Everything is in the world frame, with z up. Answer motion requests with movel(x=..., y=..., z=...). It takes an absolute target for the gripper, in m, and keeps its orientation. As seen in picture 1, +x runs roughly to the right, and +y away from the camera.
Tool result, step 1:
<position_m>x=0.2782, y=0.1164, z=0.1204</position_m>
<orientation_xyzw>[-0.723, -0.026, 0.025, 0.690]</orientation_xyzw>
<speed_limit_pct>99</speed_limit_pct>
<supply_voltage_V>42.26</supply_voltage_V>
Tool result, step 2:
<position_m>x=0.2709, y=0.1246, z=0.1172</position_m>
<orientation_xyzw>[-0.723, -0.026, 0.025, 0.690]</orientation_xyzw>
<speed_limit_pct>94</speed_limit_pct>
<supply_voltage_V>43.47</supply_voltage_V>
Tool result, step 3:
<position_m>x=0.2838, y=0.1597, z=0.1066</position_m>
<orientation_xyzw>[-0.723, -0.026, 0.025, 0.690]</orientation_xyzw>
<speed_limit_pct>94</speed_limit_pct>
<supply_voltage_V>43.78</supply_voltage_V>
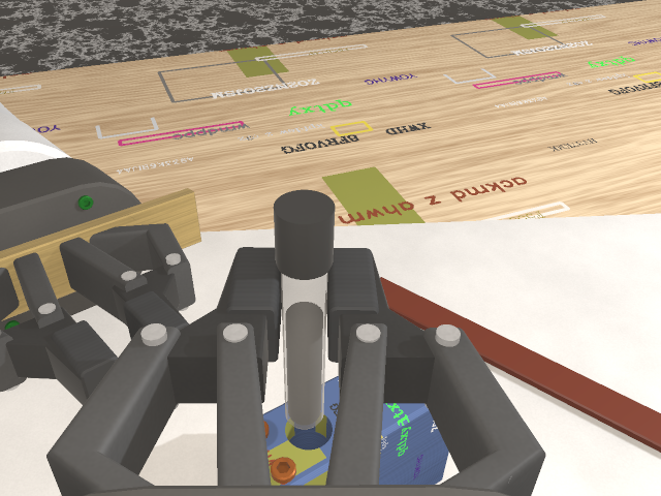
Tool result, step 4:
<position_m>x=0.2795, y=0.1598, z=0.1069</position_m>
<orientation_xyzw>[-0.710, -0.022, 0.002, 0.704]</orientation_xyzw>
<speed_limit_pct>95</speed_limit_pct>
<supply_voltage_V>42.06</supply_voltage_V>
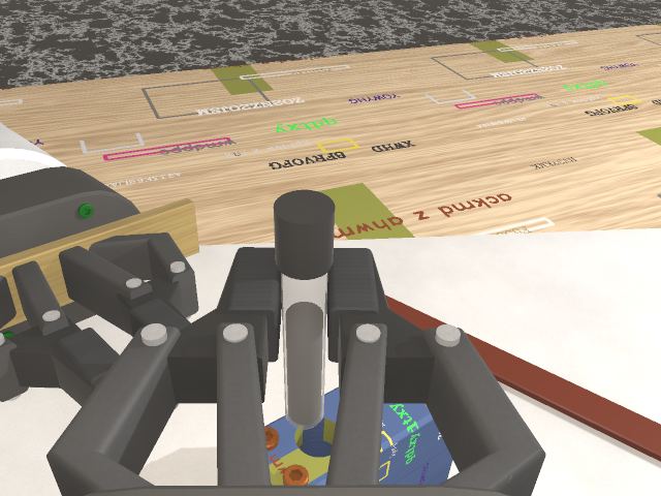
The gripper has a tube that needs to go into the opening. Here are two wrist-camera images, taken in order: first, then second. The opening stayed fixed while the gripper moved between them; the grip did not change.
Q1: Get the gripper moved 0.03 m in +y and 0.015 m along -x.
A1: movel(x=0.2645, y=0.1898, z=0.1069)
